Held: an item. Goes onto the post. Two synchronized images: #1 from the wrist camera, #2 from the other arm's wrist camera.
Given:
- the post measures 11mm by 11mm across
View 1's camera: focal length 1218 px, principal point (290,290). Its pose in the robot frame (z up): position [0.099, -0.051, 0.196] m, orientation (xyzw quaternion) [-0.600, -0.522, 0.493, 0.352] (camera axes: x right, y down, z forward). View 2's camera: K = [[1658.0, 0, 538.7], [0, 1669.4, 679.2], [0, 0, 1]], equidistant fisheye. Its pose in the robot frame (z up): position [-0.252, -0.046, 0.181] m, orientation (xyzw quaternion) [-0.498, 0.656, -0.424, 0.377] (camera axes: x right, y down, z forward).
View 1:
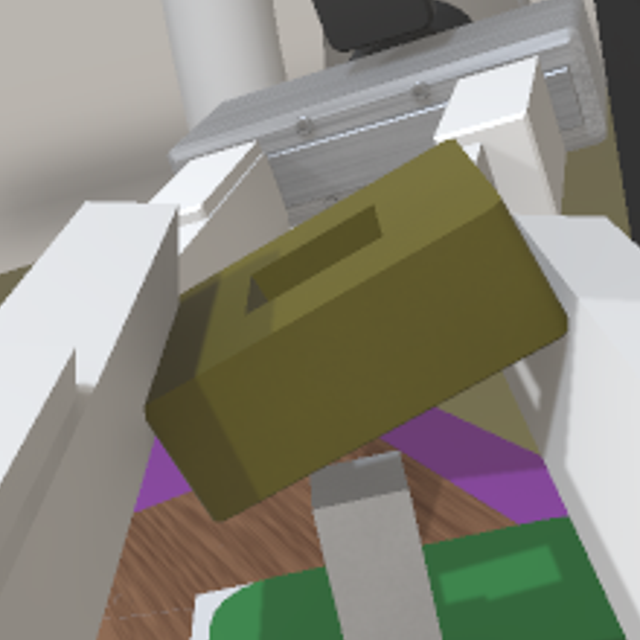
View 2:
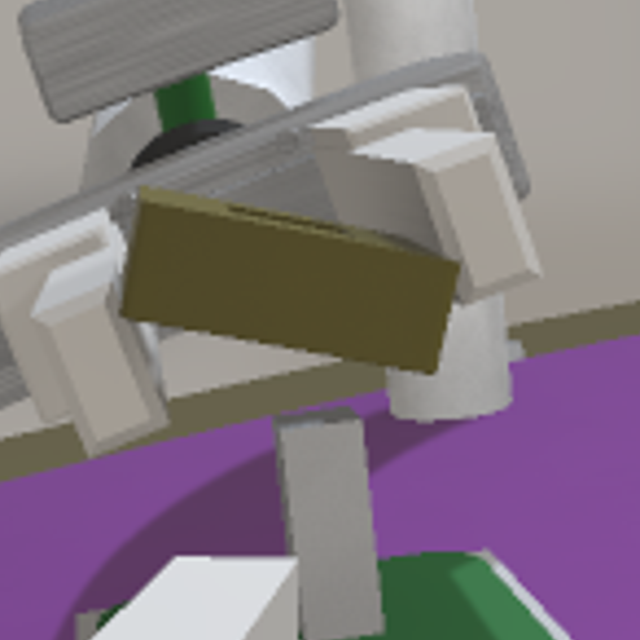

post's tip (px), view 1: (357,479)
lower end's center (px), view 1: (377,364)
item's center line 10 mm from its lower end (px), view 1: (332,290)
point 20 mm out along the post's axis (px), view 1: (319,317)
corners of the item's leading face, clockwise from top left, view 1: (234,387), (507,233), (577,330), (212,529)
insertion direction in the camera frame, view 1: [0.22, 0.94, 0.27]
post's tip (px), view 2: (315,417)
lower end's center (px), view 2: (266,325)
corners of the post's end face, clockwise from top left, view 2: (271,416), (349,405), (362,419), (280,431)
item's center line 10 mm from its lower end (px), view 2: (282,252)
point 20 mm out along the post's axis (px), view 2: (300,271)
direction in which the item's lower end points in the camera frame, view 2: [-0.23, 0.93, 0.28]
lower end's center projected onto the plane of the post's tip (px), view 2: (277,422)
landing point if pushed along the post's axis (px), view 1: (401,470)
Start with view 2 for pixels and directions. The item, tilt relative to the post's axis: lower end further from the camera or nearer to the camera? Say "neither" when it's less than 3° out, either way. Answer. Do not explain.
neither
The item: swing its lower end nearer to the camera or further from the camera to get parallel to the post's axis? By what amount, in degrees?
further, 1°
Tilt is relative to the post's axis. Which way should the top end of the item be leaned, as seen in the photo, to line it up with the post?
Left
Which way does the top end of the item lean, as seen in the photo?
Right
